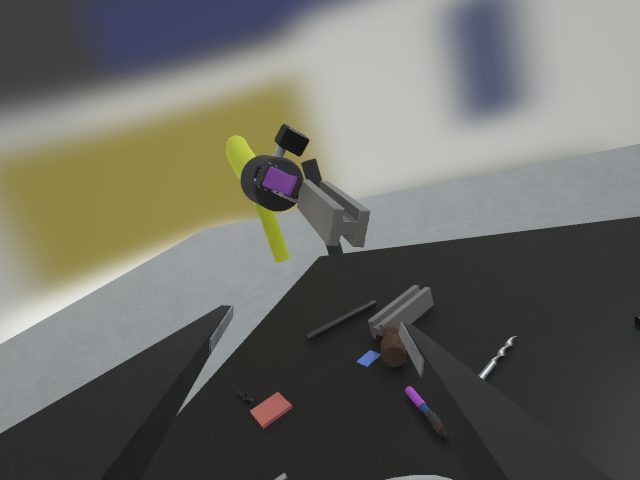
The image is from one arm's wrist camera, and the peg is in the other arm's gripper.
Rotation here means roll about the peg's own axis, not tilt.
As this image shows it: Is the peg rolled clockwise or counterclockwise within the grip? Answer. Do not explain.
counterclockwise
